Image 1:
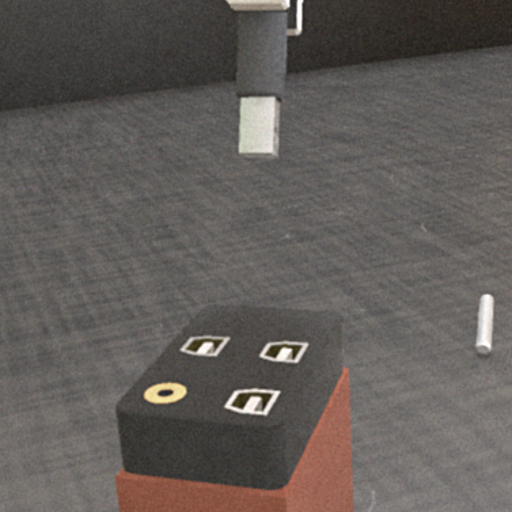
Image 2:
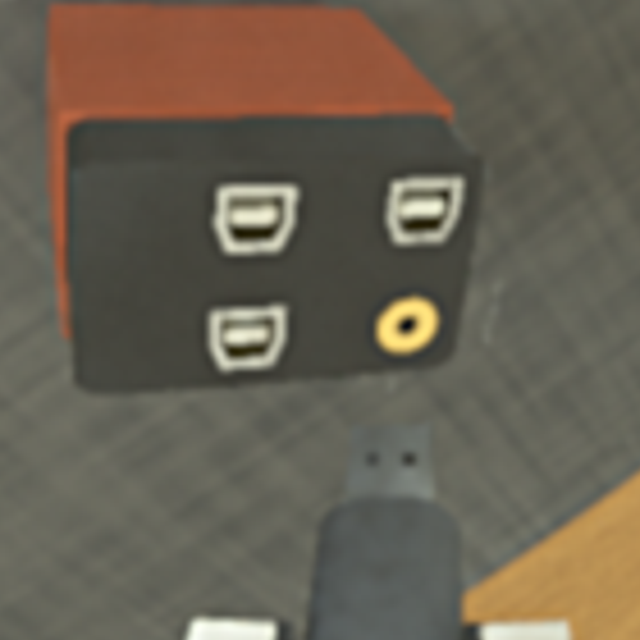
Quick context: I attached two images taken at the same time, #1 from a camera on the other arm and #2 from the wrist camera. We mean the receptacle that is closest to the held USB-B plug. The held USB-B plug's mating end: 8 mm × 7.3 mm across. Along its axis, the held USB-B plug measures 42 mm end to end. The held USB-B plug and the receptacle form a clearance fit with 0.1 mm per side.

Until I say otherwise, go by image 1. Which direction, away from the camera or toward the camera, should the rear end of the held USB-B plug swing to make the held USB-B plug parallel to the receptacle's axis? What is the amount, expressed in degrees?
Toward, 20 deg
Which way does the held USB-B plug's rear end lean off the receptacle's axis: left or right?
Right
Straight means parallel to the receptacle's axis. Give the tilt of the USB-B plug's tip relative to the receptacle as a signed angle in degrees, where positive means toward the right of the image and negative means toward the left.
-6°
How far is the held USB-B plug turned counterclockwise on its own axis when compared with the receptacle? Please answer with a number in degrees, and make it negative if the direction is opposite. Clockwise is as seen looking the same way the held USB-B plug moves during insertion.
+9
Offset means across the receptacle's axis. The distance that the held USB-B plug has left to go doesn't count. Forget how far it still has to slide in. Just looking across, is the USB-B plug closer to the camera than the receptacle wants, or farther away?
closer
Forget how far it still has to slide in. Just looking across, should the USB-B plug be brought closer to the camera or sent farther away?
farther away
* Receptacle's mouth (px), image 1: (283, 351)
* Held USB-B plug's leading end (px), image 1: (258, 155)
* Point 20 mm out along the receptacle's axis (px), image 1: (278, 270)
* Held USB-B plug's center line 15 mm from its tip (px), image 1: (260, 84)
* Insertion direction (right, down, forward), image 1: [0.07, 0.93, 0.36]
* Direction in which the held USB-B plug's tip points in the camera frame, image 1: [-0.04, 1.00, 0.01]
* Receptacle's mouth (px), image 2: (255, 219)
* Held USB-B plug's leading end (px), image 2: (393, 450)
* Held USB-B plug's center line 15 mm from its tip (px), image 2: (388, 554)
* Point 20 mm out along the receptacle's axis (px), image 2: (291, 297)
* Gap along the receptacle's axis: 47.4 mm
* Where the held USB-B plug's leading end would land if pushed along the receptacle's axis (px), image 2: (281, 229)
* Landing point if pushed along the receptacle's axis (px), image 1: (271, 357)
